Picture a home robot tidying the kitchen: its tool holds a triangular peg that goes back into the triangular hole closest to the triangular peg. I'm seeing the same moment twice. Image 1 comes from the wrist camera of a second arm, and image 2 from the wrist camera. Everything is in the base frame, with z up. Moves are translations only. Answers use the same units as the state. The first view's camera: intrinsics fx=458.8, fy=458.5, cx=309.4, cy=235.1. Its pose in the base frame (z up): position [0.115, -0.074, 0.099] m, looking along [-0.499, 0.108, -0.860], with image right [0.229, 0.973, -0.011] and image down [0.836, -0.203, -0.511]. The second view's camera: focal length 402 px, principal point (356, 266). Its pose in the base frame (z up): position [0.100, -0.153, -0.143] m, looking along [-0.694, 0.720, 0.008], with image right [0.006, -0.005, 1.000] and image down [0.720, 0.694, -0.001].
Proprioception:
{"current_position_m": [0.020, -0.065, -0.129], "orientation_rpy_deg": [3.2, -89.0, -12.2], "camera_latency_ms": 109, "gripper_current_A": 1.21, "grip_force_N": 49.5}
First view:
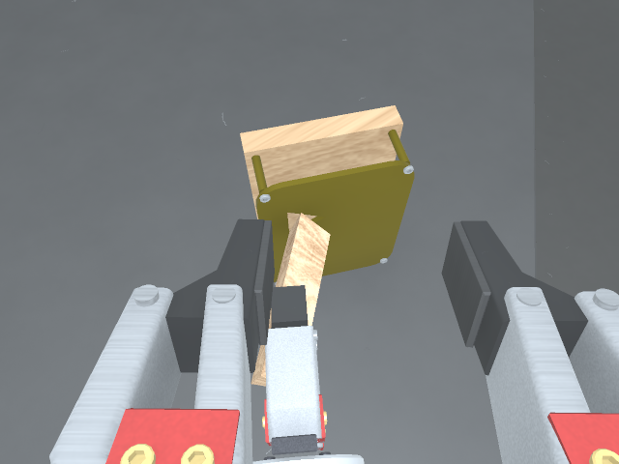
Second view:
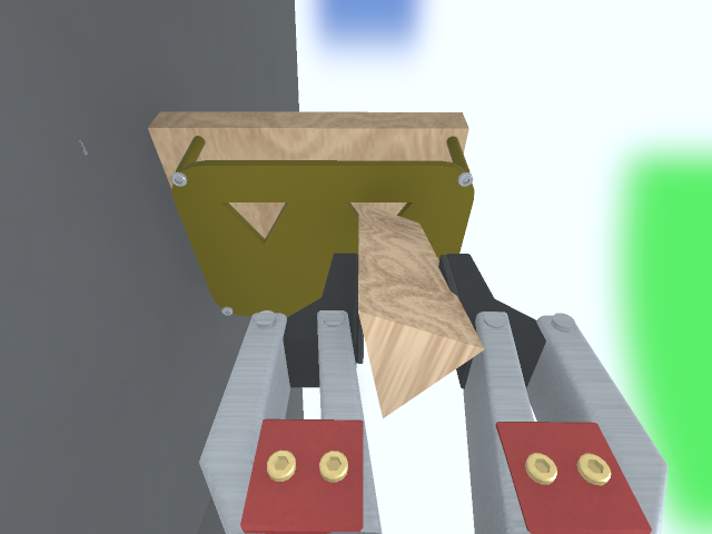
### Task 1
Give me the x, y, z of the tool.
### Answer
[0.020, -0.065, -0.129]

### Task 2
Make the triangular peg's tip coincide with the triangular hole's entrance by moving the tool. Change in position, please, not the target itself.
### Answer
[-0.005, -0.002, -0.002]
